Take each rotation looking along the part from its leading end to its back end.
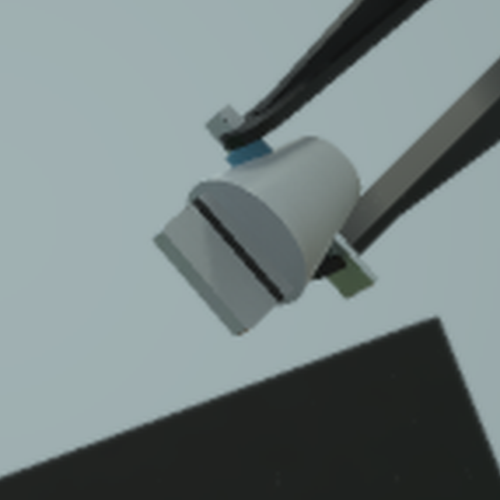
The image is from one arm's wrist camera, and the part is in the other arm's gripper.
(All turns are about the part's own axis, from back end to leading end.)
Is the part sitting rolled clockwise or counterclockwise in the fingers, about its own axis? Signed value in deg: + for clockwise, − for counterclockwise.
-16
